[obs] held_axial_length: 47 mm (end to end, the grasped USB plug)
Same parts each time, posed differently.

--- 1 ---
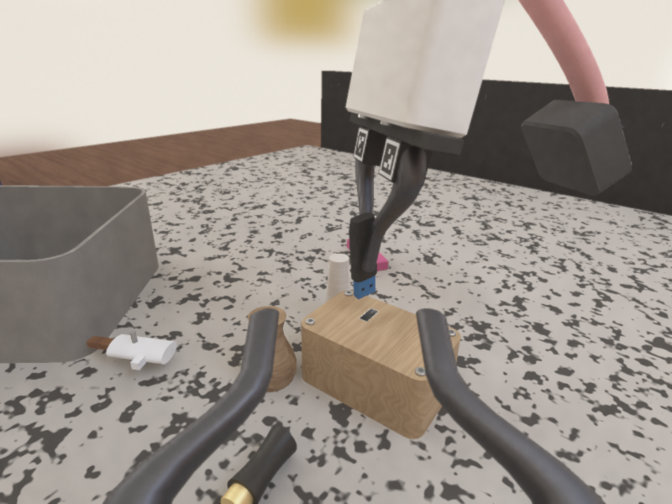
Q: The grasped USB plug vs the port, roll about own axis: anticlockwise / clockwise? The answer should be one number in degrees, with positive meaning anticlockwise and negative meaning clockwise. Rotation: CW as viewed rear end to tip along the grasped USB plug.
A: -21
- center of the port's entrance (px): (369, 314)
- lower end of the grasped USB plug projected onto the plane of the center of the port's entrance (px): (363, 309)
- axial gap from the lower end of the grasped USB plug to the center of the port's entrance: 10 mm

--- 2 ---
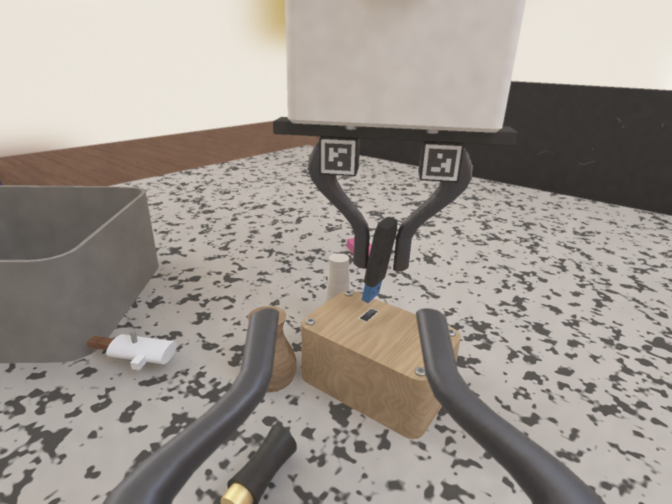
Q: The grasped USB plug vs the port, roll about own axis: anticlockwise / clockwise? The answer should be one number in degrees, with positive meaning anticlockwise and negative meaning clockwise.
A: +1
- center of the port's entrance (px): (369, 314)
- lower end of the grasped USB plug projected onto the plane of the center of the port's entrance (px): (369, 312)
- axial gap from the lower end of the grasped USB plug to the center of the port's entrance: 10 mm

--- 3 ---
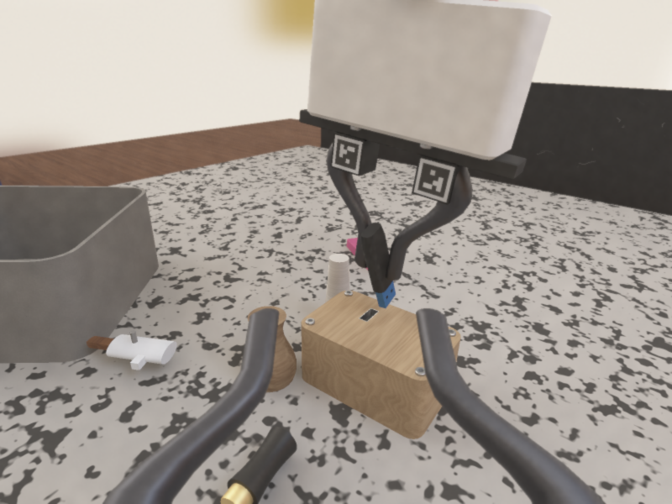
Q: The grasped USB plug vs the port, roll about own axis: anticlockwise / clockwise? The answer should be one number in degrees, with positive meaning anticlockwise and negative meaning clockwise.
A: 0
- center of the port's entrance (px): (369, 314)
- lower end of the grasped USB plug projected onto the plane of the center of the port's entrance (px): (386, 313)
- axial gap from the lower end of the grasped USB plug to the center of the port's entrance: 8 mm

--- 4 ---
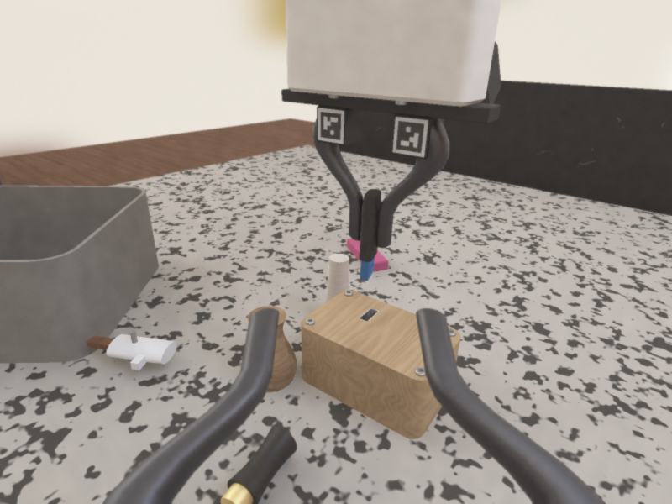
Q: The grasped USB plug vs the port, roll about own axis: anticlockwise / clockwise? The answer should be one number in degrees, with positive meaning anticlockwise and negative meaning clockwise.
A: +15
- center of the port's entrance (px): (369, 314)
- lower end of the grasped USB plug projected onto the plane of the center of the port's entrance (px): (364, 306)
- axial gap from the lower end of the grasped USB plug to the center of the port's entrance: 20 mm

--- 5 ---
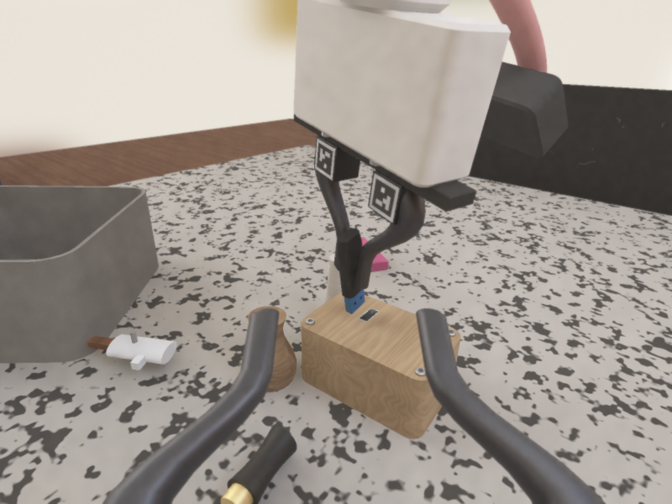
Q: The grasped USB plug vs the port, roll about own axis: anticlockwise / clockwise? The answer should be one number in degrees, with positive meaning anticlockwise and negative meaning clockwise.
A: -5
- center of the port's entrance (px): (369, 314)
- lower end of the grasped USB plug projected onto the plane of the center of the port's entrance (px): (355, 314)
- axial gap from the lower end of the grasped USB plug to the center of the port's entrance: 5 mm

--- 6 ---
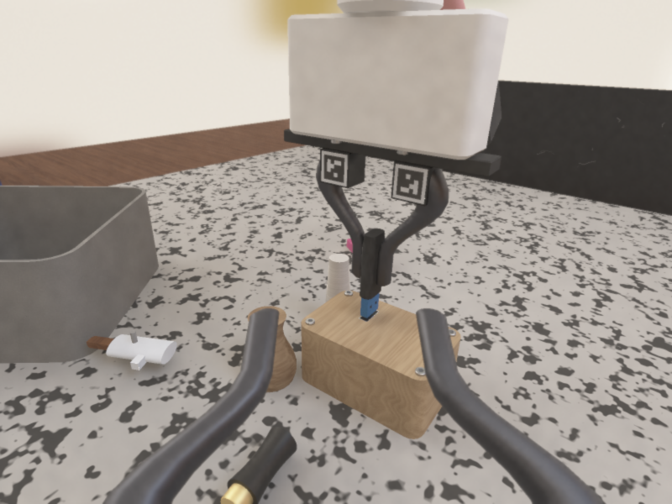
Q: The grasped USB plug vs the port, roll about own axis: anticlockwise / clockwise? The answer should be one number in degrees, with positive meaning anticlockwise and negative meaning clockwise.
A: 0
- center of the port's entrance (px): (369, 314)
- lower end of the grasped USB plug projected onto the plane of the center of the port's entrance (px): (369, 314)
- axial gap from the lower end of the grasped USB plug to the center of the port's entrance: 2 mm

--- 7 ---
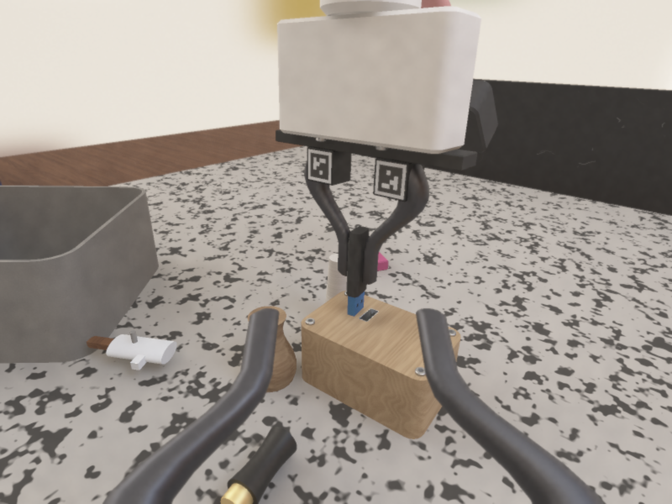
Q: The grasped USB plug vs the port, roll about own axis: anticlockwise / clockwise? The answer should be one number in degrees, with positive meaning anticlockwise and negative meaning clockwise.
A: +7
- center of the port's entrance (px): (369, 314)
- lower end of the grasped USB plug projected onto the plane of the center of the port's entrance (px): (355, 312)
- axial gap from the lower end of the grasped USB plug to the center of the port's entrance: 1 mm

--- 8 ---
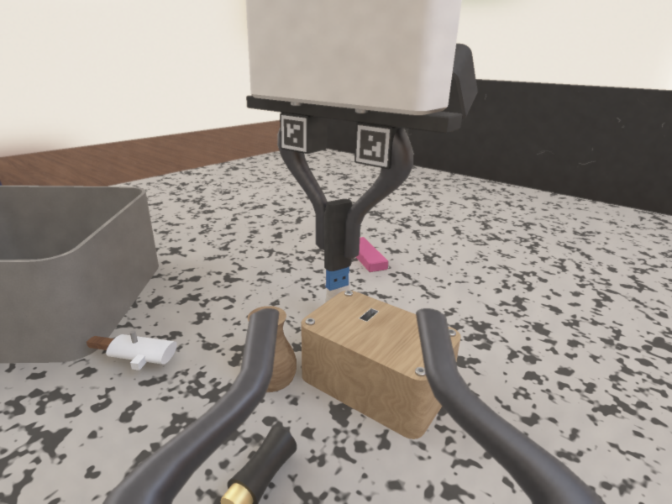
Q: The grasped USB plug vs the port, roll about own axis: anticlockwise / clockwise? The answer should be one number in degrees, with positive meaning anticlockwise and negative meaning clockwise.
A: -23
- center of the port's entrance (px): (369, 314)
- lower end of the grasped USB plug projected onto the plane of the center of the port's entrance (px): (336, 314)
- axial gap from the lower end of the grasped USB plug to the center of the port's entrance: 18 mm
